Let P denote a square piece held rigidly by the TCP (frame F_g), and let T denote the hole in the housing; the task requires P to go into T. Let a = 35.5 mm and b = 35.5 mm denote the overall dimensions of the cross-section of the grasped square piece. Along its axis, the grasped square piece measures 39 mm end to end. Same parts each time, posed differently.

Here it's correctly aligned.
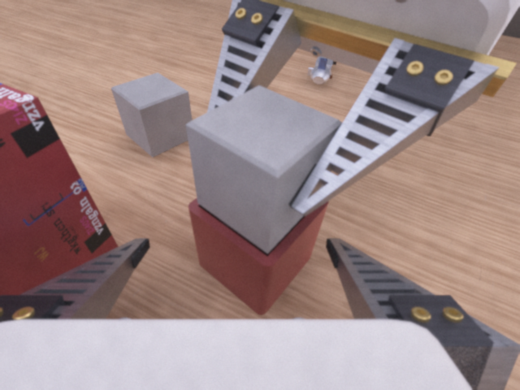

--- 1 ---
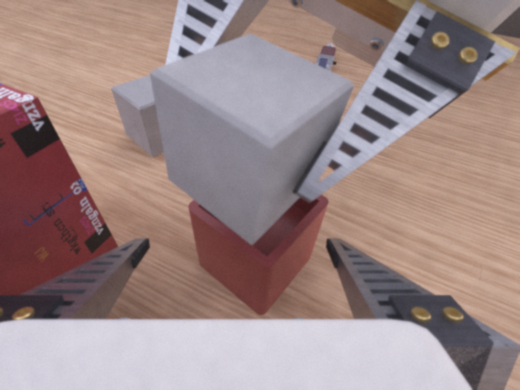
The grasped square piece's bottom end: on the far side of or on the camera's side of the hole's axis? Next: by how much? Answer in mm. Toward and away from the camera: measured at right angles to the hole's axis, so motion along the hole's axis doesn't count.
camera's side, 8.7 mm
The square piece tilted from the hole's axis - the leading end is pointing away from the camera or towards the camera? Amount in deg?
away, 3.4°
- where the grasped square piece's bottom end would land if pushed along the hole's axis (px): (244, 219)

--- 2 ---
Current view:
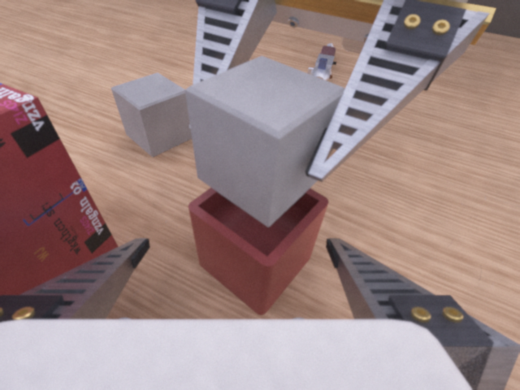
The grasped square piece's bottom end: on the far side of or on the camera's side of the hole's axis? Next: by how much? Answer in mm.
far side, 4.8 mm
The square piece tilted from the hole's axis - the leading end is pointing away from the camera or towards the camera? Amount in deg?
0.0°
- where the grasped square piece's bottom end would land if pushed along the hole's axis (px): (260, 194)

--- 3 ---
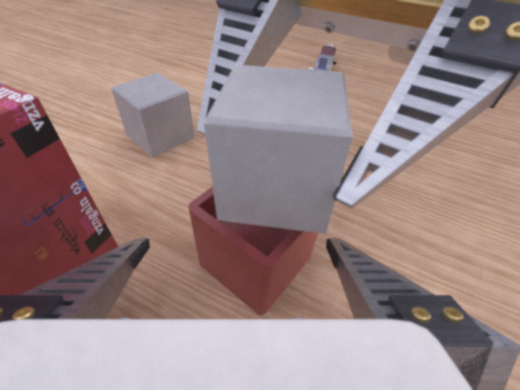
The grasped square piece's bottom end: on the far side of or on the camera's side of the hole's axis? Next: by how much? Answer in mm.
camera's side, 4.5 mm
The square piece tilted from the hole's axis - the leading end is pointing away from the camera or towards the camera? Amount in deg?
towards, 1.6°
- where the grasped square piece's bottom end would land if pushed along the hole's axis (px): (273, 213)

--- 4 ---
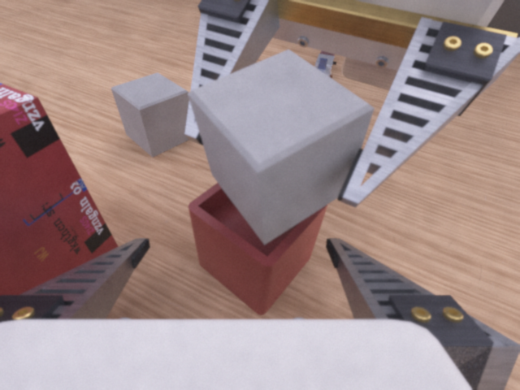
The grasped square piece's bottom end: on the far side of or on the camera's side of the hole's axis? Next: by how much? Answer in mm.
camera's side, 2.5 mm
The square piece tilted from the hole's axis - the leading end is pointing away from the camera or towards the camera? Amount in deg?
away, 8.9°
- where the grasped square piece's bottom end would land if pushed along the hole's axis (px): (273, 209)

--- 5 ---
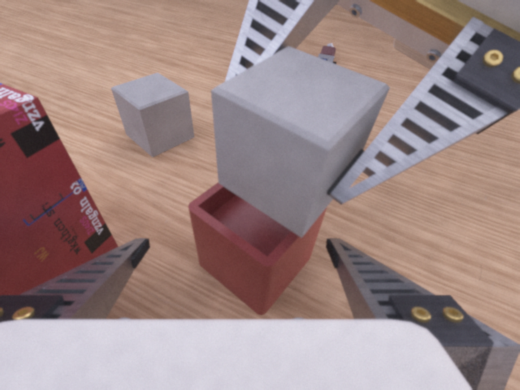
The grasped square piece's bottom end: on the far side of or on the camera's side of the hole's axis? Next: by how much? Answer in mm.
camera's side, 0.9 mm
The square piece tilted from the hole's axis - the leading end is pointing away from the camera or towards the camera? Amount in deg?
away, 3.5°
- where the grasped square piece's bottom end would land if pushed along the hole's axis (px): (282, 207)
